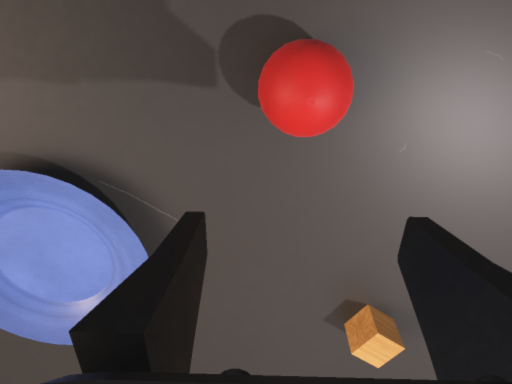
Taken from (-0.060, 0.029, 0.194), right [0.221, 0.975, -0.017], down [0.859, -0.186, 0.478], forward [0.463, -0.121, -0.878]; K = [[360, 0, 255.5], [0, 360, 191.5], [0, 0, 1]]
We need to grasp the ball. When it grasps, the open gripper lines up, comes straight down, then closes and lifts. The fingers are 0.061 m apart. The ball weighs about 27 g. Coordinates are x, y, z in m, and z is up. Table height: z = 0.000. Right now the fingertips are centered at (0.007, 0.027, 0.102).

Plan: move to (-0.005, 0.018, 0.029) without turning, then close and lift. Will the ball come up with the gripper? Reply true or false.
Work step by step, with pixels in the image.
Open fingertips: (201, 127) and (328, 130)
Their height above the table: 0.029 m
Way in: a finger hits the ball at (334, 118).
Answer: false

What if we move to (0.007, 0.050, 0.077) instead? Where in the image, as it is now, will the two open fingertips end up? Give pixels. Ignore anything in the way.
(276, 182) and (444, 186)

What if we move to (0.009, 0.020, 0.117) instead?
(176, 274) and (394, 280)
